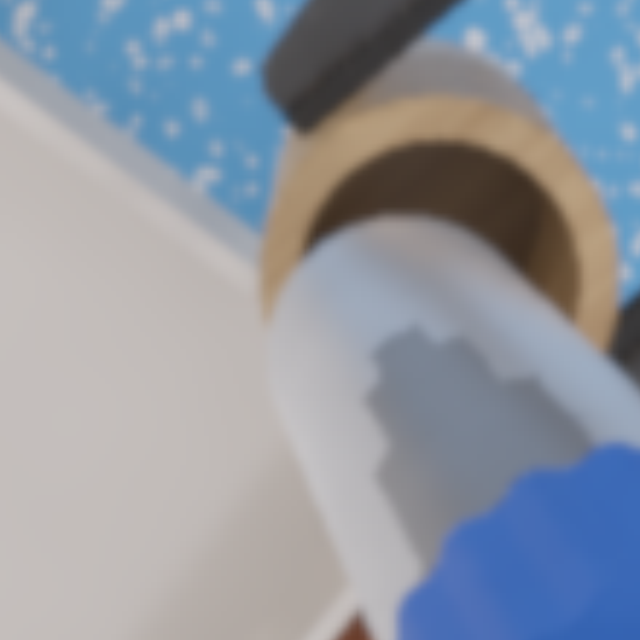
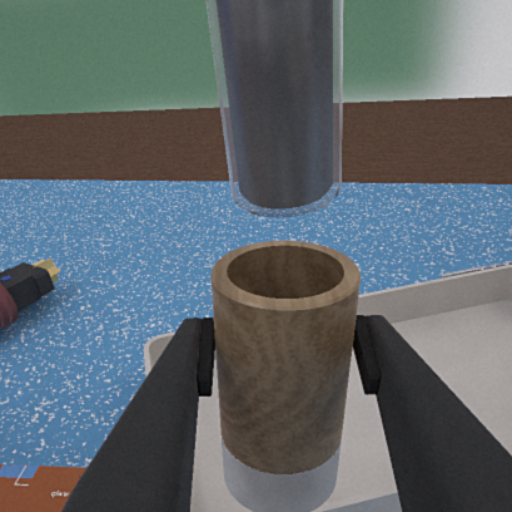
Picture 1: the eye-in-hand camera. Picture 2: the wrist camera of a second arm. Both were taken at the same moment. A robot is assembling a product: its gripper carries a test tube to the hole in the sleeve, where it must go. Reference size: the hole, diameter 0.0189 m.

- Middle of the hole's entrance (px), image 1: (440, 283)
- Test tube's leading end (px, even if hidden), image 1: (400, 350)
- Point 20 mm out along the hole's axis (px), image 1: (452, 344)
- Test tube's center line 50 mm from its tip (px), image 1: (573, 601)
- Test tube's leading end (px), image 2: (286, 195)
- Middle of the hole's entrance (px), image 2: (285, 269)
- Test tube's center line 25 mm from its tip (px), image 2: (274, 5)
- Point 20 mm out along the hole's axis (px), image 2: (288, 140)
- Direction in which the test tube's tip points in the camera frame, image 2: [0.11, 0.77, 0.62]
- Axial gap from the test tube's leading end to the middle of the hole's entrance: 11.0 mm
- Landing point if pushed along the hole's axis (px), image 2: (284, 259)
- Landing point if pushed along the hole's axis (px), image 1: (396, 316)
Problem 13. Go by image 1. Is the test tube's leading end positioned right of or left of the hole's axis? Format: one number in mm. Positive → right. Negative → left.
-2.9
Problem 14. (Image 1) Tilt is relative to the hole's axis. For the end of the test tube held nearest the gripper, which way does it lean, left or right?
right
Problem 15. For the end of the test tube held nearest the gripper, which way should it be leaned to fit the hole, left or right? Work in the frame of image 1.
left
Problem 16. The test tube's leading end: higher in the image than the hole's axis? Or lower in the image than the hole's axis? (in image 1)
Lower
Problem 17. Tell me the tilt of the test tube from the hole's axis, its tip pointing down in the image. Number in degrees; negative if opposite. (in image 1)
-1
